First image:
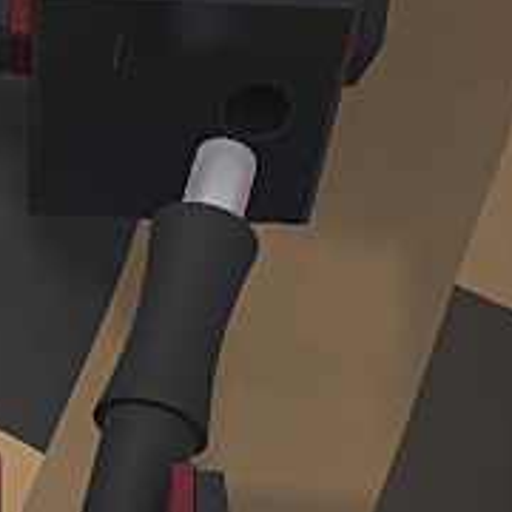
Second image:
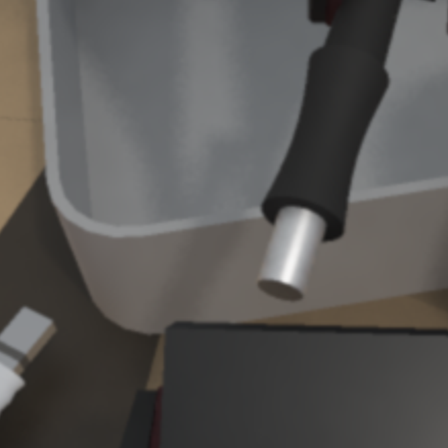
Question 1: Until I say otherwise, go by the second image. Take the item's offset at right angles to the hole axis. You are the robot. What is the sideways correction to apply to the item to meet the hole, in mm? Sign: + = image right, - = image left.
-3.2 mm
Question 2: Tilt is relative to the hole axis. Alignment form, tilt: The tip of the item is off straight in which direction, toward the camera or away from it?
The tip is off straight by 8° toward the camera.
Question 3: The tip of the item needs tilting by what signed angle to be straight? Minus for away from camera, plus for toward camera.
-8°
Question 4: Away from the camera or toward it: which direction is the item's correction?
Away from the camera.
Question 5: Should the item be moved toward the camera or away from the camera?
away from the camera
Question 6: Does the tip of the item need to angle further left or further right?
Further right
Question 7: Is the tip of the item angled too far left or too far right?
Too far left
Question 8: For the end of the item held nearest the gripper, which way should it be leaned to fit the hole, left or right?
left
